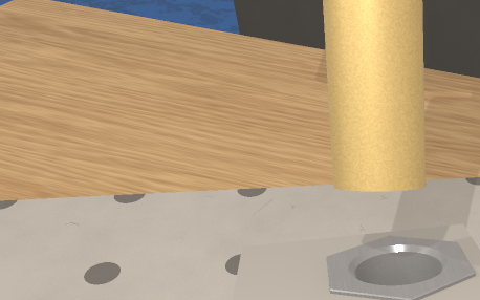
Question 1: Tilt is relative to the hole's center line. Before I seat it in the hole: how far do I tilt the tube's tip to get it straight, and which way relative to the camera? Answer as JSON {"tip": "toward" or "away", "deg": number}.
{"tip": "away", "deg": 11}
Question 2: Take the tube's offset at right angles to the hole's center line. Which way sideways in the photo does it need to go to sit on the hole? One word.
right
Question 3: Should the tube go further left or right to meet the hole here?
right
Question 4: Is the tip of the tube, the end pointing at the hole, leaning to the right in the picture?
No
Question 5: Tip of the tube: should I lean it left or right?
Right.
